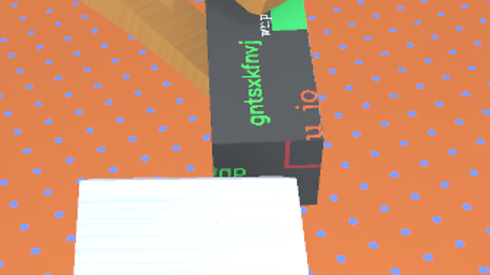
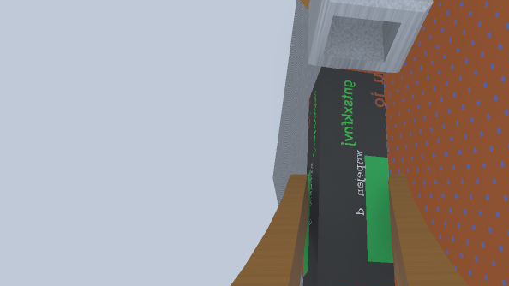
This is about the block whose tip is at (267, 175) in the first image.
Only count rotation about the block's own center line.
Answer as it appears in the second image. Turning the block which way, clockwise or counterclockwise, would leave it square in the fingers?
Counterclockwise
